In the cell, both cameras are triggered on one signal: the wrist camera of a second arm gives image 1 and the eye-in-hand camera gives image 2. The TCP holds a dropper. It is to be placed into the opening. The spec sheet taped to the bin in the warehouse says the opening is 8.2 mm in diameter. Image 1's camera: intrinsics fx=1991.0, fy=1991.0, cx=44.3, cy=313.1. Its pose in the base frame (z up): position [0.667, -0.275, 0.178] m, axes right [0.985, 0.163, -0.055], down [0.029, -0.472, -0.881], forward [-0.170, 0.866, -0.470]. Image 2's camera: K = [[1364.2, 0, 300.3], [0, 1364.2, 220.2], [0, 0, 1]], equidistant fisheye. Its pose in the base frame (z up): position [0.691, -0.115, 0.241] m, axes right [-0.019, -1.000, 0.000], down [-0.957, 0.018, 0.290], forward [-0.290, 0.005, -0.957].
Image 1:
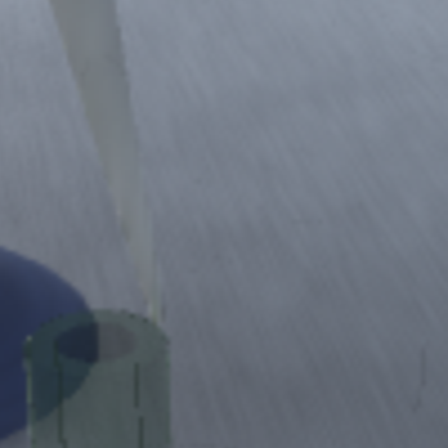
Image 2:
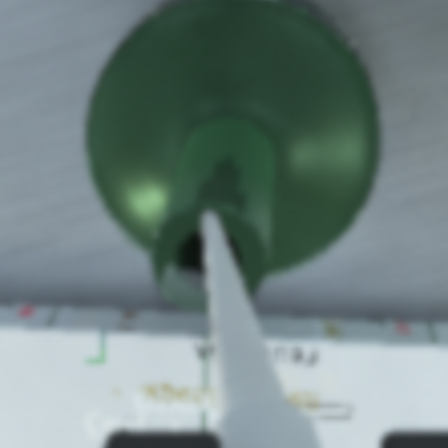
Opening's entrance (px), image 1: (96, 342)
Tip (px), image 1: (159, 320)
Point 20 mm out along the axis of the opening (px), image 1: (87, 158)
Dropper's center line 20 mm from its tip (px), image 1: (118, 150)
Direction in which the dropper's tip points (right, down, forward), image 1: [0.22, 0.79, 0.57]
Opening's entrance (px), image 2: (208, 260)
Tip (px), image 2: (209, 216)
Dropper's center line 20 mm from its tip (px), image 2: (227, 295)
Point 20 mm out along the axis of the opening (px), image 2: (196, 318)
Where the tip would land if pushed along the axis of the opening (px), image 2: (210, 209)
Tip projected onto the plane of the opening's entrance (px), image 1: (160, 346)
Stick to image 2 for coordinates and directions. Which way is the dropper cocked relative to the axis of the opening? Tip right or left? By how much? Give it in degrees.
11 degrees left
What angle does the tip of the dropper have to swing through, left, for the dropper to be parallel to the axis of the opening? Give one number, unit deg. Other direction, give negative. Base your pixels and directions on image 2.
-11
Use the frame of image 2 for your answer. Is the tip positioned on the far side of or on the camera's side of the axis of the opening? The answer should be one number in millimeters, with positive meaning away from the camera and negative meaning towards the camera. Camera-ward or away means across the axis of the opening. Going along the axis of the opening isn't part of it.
-6.5
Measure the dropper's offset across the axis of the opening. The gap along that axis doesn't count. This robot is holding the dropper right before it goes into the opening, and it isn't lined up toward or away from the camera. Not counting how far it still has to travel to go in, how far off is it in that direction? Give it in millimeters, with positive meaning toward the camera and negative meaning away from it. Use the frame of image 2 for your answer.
+6.5 mm
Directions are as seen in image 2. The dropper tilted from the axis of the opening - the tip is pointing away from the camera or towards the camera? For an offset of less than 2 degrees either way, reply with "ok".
Towards
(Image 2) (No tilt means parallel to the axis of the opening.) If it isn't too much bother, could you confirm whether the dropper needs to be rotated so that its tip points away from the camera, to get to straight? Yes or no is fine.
Yes
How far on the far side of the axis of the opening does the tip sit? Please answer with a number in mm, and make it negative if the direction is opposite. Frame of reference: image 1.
-1.5
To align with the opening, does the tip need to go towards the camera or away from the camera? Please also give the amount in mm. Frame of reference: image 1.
1.5 mm away
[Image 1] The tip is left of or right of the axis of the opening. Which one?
Right
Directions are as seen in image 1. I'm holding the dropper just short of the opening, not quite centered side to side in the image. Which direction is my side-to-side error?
Rightward.
